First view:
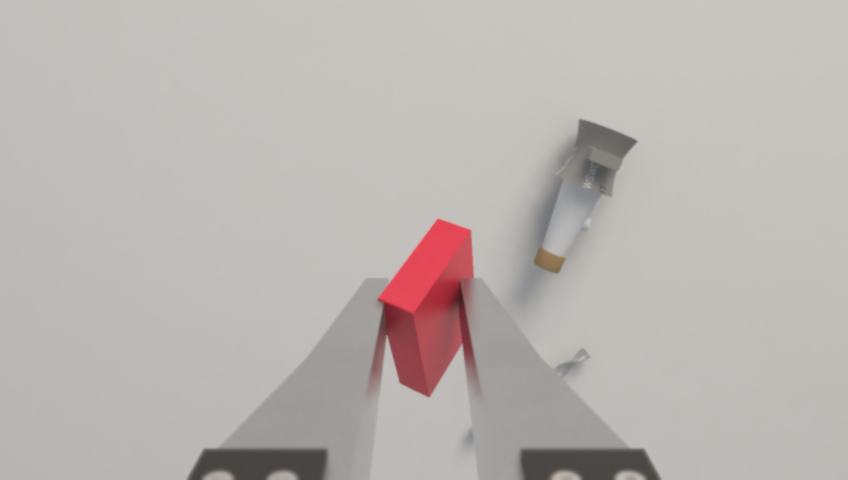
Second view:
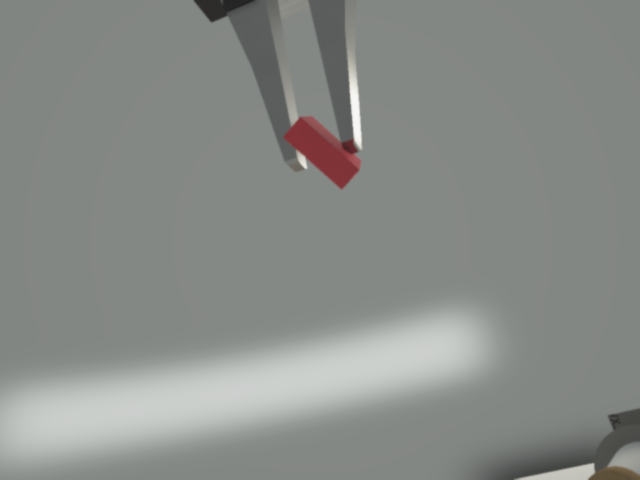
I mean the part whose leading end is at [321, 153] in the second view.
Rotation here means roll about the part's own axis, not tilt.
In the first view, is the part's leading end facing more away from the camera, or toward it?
Away

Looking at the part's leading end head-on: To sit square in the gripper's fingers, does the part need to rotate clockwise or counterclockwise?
Clockwise

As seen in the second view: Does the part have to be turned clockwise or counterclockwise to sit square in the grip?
Clockwise

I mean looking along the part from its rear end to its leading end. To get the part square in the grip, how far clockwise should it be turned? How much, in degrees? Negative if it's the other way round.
-30
